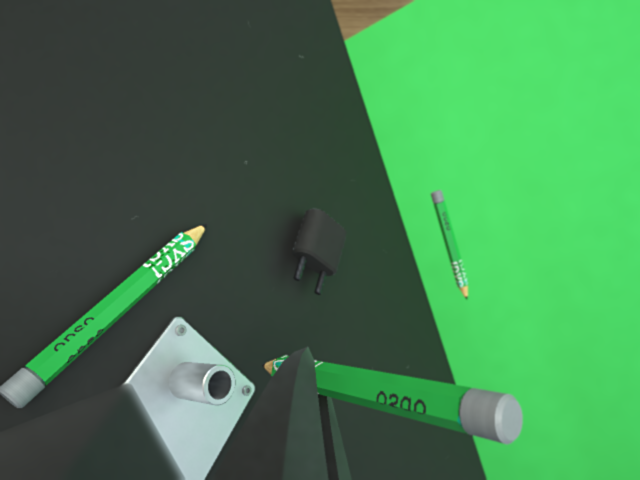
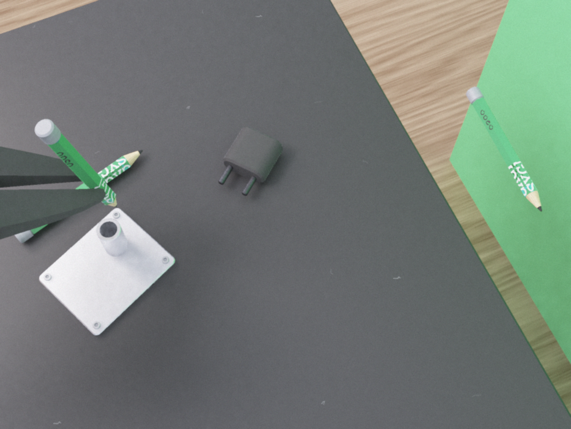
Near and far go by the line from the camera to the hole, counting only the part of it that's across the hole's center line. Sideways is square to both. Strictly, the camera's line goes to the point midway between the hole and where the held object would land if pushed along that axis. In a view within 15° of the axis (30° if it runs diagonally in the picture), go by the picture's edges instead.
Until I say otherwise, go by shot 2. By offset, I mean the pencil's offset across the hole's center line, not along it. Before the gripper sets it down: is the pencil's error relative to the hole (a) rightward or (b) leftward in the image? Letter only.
a

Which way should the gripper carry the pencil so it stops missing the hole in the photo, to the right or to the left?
It should carry it to the left.

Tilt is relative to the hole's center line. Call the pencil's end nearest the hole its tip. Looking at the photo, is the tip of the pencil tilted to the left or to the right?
To the right.

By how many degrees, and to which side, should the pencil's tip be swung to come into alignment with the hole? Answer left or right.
9 degrees, left

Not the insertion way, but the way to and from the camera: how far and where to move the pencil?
3.1 mm closer to the camera

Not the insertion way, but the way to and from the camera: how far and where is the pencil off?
3.1 mm too far from the camera

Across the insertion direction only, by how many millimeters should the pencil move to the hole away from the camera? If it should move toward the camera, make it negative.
-3.1 mm
